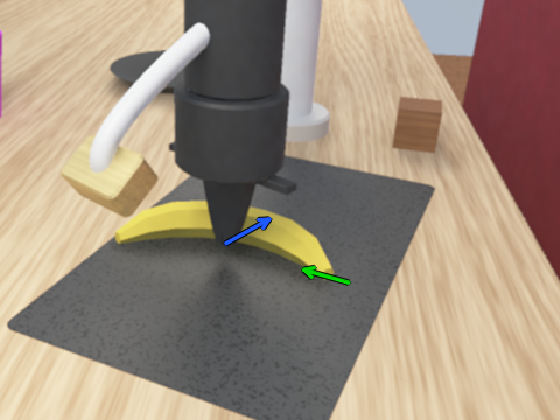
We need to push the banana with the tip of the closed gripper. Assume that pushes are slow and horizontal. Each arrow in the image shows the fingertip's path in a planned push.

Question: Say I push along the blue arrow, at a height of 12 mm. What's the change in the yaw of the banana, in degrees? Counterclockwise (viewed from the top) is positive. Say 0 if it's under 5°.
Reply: 20
